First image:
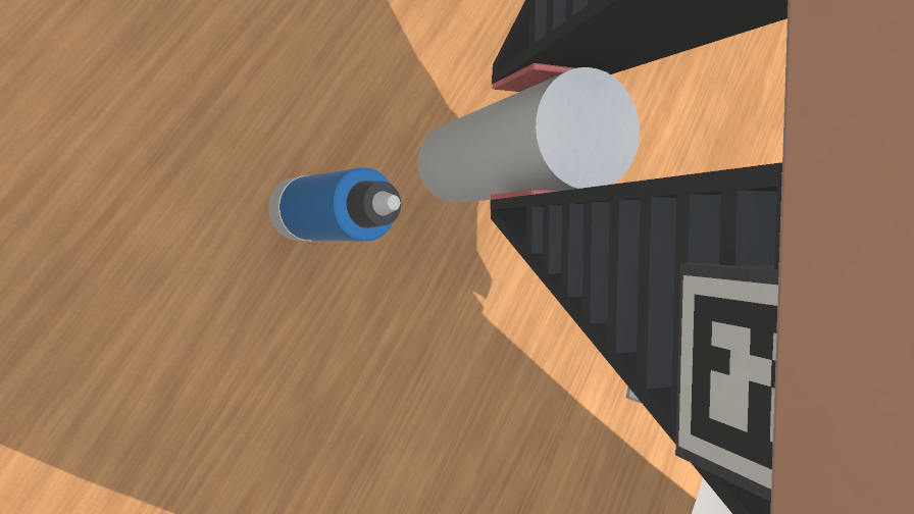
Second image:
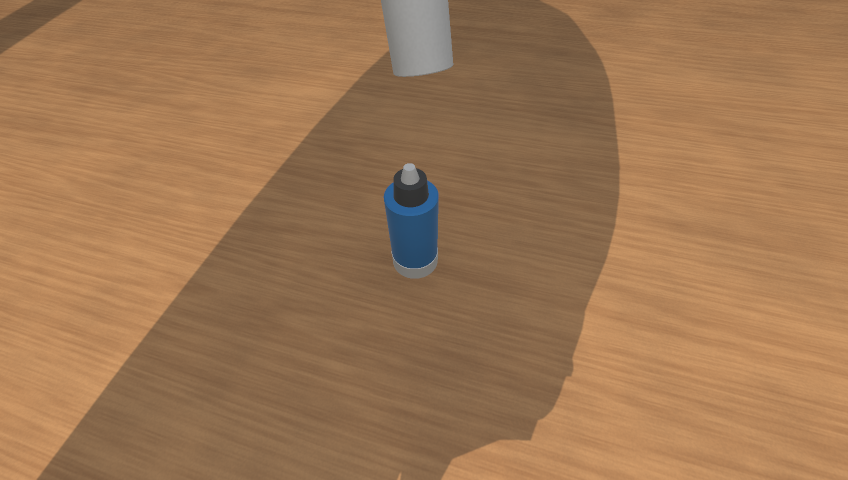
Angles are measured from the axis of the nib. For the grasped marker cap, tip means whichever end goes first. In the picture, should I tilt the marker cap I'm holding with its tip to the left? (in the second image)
Yes
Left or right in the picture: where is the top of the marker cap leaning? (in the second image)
Left
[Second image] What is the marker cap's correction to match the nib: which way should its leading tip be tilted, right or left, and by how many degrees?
Left, 6 degrees
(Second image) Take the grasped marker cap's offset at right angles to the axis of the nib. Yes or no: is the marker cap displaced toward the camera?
No
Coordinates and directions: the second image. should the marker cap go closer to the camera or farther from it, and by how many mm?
closer to the camera, 6.7 mm
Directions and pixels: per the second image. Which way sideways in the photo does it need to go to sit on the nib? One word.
left
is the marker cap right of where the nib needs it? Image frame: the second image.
yes
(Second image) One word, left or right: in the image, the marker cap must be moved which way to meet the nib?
left
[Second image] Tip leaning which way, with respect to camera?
Toward the camera.
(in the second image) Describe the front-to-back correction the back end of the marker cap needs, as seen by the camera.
Leaning toward the camera
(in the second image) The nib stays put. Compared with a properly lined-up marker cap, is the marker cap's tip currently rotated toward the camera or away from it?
The tip is rotated 18° toward the camera.
